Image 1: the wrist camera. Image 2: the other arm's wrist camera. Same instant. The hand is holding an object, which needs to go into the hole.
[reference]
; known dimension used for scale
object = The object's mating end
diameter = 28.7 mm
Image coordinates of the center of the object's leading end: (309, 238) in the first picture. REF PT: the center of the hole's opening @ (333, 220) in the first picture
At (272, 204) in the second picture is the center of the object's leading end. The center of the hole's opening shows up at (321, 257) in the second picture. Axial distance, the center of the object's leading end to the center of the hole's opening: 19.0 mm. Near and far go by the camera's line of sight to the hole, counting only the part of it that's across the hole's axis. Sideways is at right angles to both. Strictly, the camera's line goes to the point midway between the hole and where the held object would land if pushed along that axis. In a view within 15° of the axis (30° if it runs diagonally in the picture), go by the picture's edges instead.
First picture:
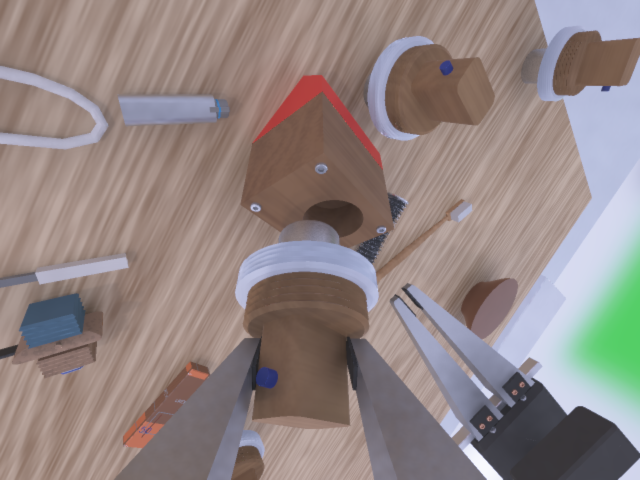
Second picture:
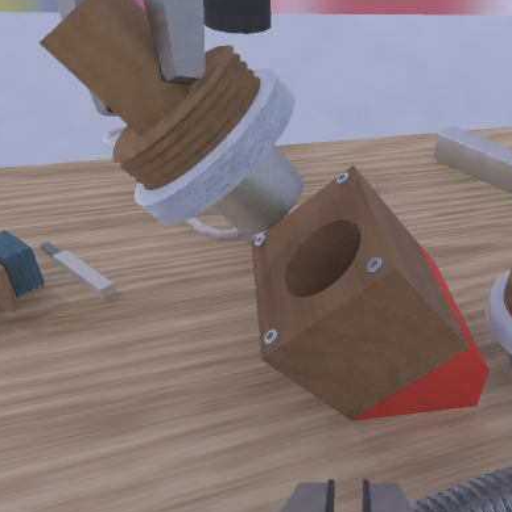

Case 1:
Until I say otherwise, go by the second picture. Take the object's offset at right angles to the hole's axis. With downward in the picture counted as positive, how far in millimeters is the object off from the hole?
-1.3 mm

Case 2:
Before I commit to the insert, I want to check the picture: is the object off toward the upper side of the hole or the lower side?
It's off toward the upper side in the picture.

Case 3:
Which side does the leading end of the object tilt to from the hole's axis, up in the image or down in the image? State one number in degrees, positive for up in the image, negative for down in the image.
-1

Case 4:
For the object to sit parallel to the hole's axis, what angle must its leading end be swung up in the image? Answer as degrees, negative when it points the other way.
1

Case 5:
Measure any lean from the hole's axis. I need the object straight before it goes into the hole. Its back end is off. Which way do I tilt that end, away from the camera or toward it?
Toward the camera.

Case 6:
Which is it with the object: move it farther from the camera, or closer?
Move it closer to the camera, 15.8 mm.

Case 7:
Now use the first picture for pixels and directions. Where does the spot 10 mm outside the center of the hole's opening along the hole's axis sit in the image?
(333, 235)

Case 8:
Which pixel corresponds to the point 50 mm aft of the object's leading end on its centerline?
(305, 344)

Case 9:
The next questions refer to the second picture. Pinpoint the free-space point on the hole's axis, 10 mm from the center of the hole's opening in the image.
(302, 239)

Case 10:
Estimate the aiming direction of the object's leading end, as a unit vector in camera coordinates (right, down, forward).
[0.55, 0.57, 0.61]

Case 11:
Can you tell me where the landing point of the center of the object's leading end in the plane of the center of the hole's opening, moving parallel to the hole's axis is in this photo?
(307, 238)

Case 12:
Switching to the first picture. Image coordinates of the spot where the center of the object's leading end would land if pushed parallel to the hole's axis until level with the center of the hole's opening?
(309, 208)
